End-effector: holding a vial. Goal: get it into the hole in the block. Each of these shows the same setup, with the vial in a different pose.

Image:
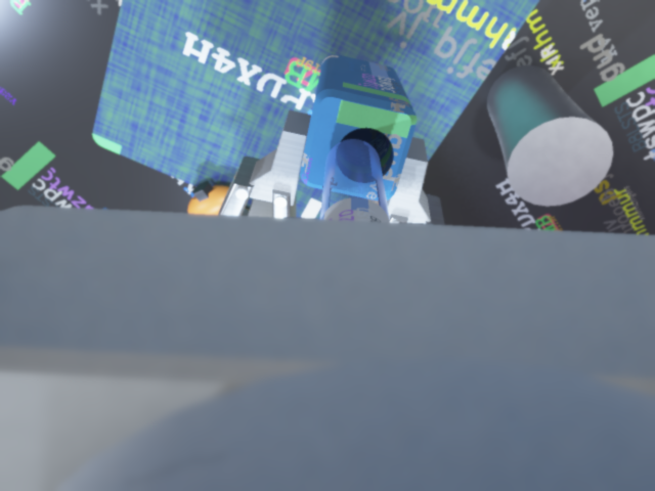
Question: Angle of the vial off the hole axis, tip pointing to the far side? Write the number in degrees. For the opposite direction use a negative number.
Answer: 0
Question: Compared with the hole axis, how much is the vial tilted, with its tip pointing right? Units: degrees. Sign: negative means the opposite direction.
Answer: 0
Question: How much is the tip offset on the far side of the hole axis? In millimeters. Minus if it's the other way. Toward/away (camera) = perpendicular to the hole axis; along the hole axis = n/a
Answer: 2.0
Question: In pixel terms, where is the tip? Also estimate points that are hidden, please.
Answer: (352, 164)
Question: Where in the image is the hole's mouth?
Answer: (365, 155)
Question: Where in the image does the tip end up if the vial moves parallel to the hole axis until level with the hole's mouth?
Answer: (352, 162)

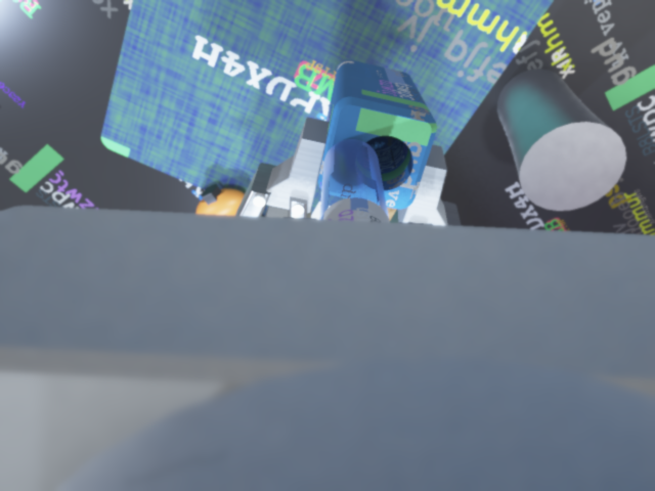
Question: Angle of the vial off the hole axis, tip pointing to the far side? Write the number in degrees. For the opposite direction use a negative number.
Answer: 0
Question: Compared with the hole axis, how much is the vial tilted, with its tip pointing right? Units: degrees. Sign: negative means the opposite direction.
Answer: 0
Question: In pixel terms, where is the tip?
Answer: (351, 164)
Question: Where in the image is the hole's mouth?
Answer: (384, 163)
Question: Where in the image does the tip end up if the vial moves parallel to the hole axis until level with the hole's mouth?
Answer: (351, 164)

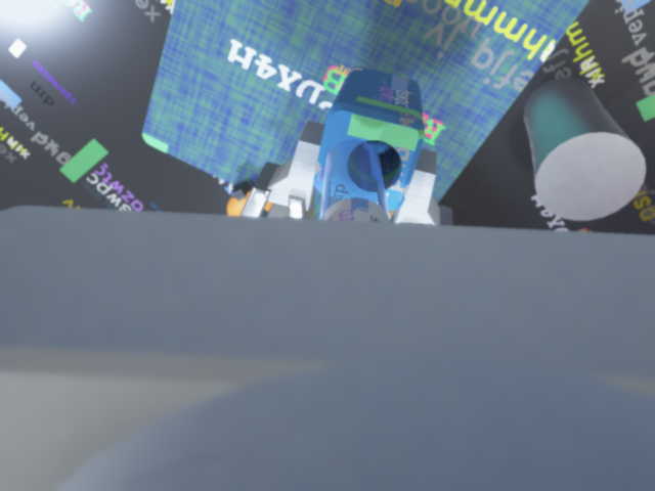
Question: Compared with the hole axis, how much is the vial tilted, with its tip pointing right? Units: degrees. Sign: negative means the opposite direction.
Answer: -6
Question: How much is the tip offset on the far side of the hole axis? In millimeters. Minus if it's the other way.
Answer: -3.0
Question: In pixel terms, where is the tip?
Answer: (352, 164)
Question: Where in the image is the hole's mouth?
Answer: (374, 166)
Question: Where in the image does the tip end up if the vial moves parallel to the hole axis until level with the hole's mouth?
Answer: (355, 155)
